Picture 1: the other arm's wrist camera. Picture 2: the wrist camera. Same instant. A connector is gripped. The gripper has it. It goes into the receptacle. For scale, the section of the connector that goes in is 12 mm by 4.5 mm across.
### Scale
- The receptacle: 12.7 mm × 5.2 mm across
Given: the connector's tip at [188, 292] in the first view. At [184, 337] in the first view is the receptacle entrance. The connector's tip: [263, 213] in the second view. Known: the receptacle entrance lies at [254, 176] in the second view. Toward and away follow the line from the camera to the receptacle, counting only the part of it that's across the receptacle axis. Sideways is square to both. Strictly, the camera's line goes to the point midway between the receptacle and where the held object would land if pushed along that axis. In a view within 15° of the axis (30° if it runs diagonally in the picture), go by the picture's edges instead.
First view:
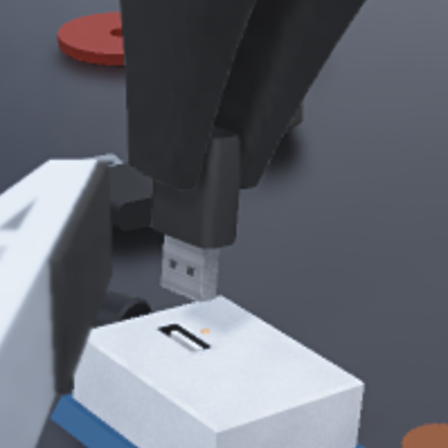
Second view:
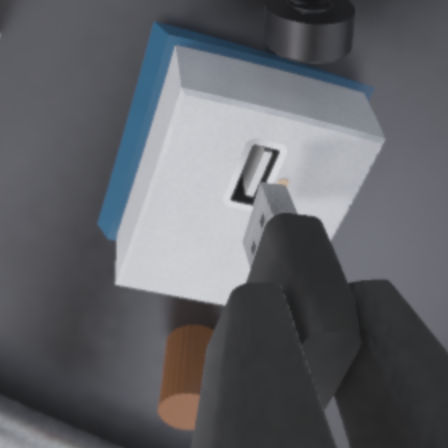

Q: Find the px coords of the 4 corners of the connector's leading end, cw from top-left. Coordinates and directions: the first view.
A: [159, 286], [176, 282], [216, 299], [200, 303]
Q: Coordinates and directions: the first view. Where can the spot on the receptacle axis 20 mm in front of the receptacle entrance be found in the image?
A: [192, 247]
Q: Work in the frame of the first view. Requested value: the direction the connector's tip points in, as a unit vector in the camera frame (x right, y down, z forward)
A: [-0.09, 0.98, 0.20]
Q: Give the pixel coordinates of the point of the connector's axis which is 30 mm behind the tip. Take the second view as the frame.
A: [308, 353]
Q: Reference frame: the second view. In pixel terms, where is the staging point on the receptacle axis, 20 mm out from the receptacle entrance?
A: [270, 258]
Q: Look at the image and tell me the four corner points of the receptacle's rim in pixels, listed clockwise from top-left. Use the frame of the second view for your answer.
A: [252, 143], [281, 150], [255, 206], [228, 200]
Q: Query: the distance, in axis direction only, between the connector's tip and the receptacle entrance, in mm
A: 10 mm
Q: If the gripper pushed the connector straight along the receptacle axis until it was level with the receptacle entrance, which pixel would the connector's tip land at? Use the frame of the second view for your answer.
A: [255, 175]
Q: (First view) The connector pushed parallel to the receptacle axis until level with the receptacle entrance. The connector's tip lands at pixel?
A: [184, 337]
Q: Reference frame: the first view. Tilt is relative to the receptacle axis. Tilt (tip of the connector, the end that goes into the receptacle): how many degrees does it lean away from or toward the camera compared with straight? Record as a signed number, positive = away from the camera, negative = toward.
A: -6°
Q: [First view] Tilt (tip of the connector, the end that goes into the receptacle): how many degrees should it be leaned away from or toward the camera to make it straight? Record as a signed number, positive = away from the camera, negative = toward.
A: 6°
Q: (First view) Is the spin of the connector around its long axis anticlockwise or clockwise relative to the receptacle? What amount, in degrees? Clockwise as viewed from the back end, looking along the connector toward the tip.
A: Anticlockwise, 5°
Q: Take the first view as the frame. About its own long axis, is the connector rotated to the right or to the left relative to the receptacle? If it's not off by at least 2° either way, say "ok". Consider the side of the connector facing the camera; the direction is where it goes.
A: Right
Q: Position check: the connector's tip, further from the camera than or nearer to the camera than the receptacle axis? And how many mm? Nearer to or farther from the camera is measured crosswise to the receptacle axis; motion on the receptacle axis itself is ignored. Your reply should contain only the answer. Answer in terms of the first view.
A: 0 mm
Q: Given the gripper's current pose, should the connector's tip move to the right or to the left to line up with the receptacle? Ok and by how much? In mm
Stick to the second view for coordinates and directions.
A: 0 mm
